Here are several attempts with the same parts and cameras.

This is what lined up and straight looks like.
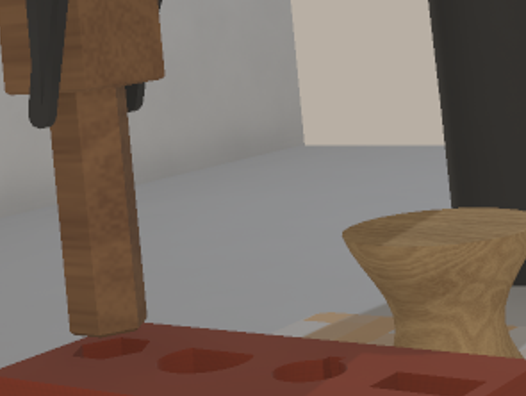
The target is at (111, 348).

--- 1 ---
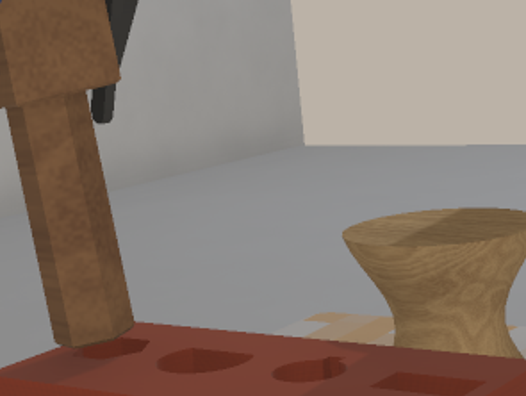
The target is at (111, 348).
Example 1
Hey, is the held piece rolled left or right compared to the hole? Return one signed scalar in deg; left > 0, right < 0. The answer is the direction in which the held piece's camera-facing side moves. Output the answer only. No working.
+17.8
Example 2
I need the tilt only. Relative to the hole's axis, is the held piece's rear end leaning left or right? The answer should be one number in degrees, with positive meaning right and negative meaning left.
-6.2
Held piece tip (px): (95, 336)
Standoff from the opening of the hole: 5.5 mm

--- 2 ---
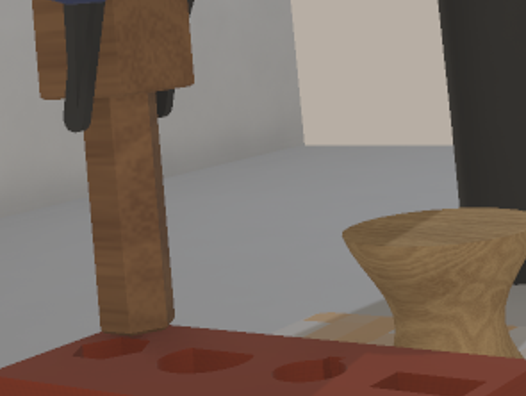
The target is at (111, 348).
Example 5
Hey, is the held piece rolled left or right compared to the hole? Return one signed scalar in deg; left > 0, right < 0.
-0.4
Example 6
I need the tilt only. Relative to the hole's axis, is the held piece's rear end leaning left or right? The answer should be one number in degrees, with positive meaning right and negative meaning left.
+0.6
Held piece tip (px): (138, 327)
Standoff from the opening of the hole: 2.7 mm

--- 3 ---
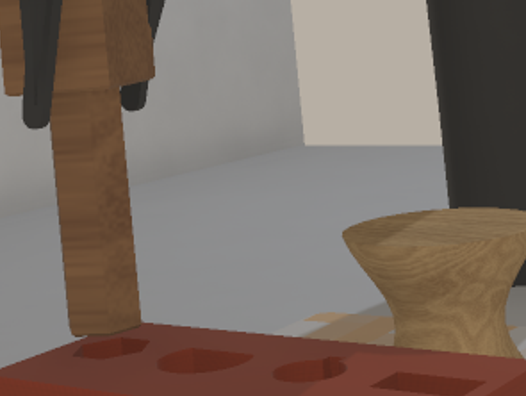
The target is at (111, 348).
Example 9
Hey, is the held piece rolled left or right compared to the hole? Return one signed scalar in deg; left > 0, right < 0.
-19.2
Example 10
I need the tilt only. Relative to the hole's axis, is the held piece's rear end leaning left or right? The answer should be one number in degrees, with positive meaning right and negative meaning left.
+0.1
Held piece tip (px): (105, 328)
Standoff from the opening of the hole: 6.3 mm

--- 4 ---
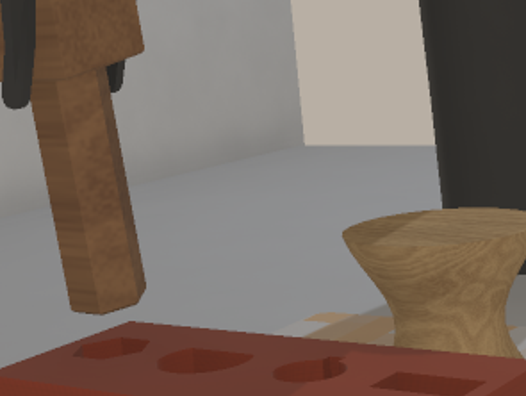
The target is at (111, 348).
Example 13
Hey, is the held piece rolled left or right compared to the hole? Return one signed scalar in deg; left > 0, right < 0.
0.0
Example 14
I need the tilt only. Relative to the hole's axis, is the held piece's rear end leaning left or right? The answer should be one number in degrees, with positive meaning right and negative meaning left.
-5.0
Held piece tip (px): (109, 301)
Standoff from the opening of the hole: 14.4 mm

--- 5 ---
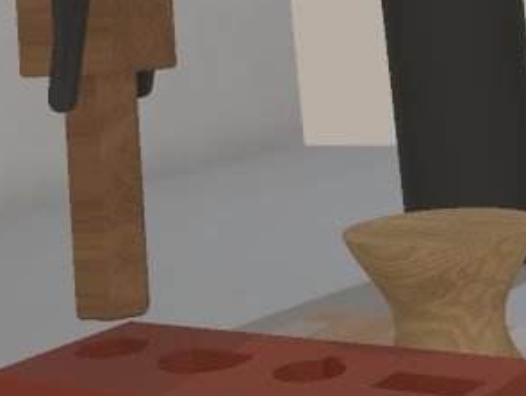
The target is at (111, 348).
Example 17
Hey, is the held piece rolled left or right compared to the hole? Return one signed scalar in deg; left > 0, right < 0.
-8.1
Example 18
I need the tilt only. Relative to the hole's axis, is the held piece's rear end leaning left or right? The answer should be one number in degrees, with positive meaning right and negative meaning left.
+2.2
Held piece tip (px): (113, 314)
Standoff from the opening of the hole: 10.4 mm

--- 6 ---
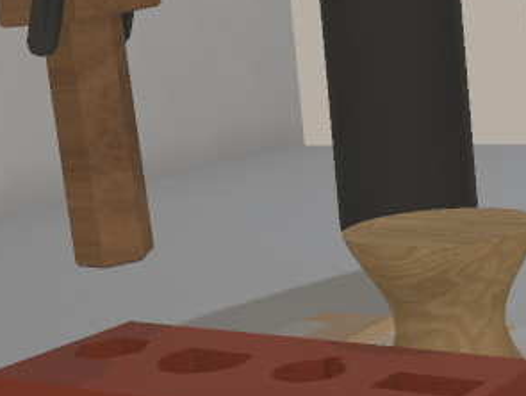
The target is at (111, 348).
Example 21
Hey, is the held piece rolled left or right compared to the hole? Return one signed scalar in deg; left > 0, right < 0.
+2.7
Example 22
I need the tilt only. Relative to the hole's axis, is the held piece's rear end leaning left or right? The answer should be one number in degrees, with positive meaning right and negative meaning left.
-2.6
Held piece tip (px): (115, 258)
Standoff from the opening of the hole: 29.3 mm

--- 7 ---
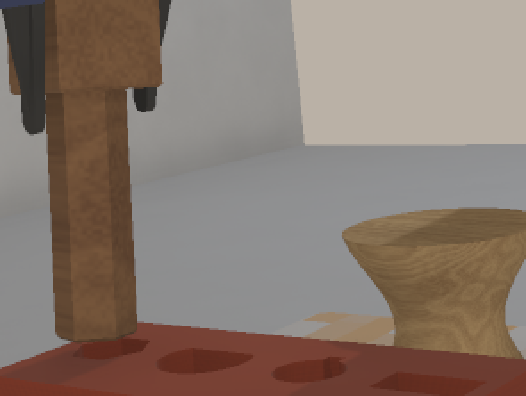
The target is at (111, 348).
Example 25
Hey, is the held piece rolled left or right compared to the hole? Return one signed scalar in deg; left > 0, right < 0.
+17.5
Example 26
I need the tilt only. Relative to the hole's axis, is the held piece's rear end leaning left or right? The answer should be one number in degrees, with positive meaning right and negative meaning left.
+2.9
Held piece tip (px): (96, 335)
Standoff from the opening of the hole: 5.6 mm
